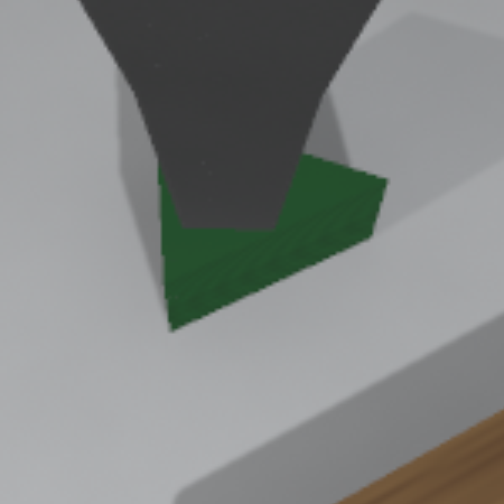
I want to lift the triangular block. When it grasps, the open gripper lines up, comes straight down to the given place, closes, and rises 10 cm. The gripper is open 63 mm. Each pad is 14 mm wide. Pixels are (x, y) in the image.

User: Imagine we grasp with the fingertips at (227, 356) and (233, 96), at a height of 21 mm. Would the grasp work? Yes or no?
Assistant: Yes
